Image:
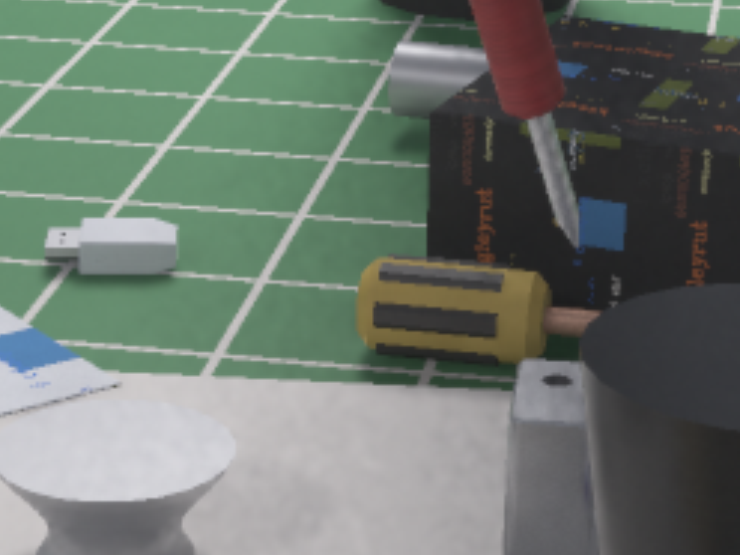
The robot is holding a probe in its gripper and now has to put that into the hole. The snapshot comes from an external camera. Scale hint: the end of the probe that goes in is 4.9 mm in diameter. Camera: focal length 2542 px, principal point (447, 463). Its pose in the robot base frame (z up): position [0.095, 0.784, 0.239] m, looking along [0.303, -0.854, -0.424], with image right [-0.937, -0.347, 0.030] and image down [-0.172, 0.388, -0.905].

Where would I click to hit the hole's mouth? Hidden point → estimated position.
(557, 380)

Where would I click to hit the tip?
(576, 246)

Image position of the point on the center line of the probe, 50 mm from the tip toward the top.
(514, 32)

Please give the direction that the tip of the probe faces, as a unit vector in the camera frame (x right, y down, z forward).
[0.27, 0.77, 0.58]

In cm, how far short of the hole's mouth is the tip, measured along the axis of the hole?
2.7 cm

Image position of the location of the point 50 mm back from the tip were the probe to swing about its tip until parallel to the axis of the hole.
(589, 3)

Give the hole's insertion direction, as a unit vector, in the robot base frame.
[0.00, 0.00, -1.00]

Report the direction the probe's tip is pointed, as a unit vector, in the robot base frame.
[-0.21, -0.29, -0.93]

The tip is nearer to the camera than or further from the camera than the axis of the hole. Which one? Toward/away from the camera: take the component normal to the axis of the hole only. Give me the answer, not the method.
Further

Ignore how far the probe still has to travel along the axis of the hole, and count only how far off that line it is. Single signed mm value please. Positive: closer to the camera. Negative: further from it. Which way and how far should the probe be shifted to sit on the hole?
7

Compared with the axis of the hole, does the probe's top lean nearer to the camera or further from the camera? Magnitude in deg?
Nearer, 13°

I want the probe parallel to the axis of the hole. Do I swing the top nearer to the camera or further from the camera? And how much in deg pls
Further, 13°
